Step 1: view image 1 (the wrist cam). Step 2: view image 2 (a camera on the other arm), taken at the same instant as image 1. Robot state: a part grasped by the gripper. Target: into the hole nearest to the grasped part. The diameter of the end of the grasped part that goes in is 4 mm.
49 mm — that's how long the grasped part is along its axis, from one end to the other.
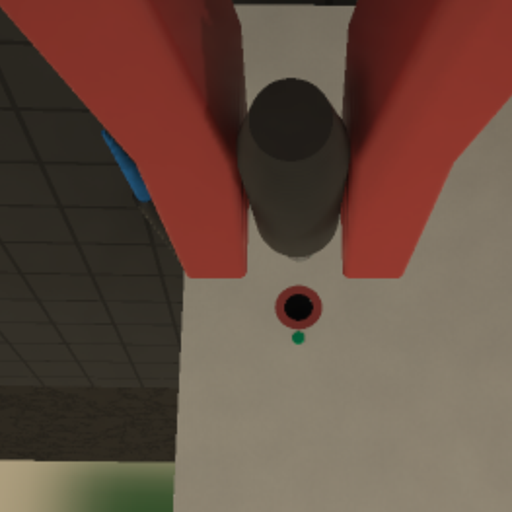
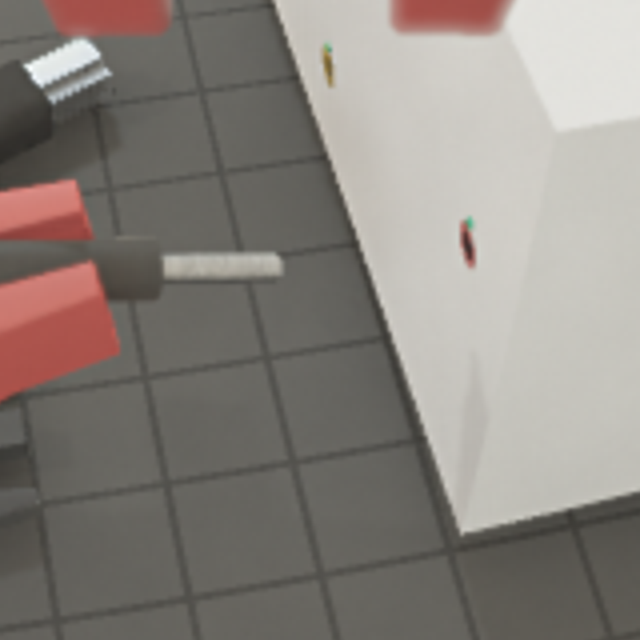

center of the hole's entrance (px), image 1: x=298, y=307
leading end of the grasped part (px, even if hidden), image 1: x=299, y=245
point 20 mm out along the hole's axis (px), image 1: x=299, y=249
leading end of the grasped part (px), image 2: x=278, y=267
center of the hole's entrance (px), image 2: x=467, y=245
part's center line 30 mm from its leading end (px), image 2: x=67, y=271
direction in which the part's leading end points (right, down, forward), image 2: [0.92, 0.00, 0.39]
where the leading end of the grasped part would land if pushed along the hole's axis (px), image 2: x=470, y=231
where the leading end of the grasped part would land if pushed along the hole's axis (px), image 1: x=298, y=327
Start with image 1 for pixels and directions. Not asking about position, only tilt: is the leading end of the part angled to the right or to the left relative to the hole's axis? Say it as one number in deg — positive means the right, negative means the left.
0.8
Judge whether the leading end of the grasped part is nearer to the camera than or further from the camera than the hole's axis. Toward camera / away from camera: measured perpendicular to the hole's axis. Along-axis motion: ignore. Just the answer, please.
nearer
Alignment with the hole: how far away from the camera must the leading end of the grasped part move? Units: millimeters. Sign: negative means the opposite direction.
3.3
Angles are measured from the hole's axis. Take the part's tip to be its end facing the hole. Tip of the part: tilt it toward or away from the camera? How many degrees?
Toward, 16.4°
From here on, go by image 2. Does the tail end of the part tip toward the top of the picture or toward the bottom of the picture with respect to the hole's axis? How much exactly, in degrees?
up, 8.7°
